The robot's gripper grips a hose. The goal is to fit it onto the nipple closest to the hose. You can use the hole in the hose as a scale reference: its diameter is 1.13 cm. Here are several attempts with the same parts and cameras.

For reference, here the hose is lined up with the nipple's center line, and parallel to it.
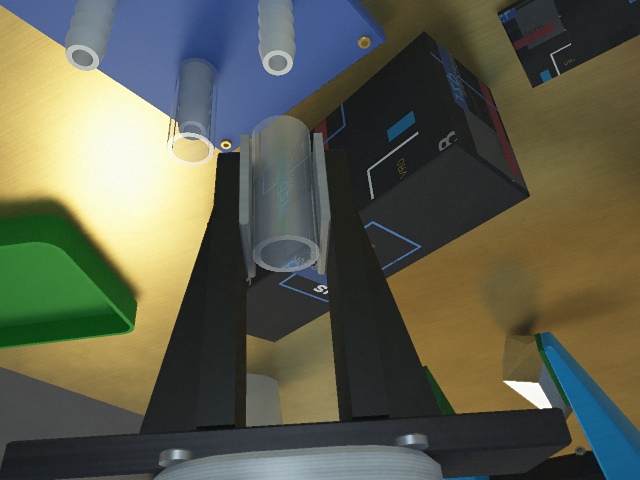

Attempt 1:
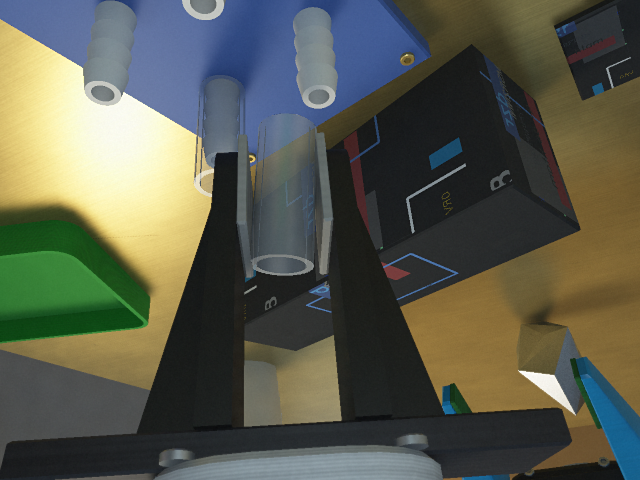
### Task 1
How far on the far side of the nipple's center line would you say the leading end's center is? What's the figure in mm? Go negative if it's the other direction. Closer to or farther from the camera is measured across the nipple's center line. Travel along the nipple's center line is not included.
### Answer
+1

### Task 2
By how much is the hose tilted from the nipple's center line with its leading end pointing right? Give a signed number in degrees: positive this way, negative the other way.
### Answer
+5

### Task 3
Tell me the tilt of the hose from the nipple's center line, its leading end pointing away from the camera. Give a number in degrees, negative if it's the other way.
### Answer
-7
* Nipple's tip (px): [318, 96]
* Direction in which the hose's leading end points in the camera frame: [0.02, -0.93, 0.37]
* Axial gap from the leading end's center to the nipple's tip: 9 mm
